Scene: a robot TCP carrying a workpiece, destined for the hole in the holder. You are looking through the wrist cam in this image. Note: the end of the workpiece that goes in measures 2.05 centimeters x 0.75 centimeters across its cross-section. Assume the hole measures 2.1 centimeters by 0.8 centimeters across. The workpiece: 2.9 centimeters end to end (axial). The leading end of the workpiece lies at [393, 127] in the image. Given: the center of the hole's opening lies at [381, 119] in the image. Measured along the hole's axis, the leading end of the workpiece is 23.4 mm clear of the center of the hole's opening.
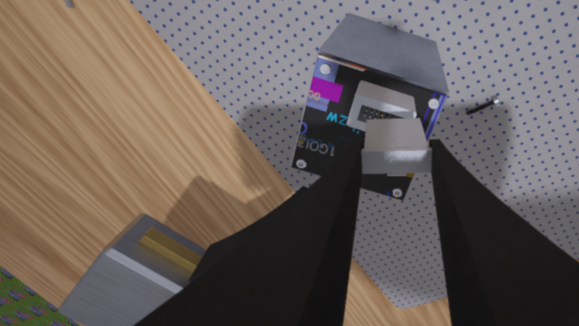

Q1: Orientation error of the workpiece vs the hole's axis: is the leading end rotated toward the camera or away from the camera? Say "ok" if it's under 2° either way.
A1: ok
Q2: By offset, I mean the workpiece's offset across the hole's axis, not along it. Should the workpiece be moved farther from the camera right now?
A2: Yes
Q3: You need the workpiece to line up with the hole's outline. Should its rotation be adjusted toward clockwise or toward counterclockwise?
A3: It should be adjusted toward clockwise.
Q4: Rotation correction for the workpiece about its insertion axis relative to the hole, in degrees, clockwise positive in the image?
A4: +19.0
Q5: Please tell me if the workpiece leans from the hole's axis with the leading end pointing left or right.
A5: left
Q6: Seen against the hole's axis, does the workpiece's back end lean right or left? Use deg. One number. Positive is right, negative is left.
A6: 2.5
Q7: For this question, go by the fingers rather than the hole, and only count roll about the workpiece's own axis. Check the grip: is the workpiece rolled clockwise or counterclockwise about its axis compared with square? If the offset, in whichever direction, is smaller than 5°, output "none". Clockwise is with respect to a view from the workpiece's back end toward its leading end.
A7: none
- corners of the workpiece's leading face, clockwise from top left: [366, 119], [419, 117], [419, 135], [367, 136]
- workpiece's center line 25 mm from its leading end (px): [396, 156]
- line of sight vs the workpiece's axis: 22.7°
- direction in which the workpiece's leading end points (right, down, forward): [0.03, -0.41, 0.91]
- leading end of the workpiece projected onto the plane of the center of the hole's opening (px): [393, 107]
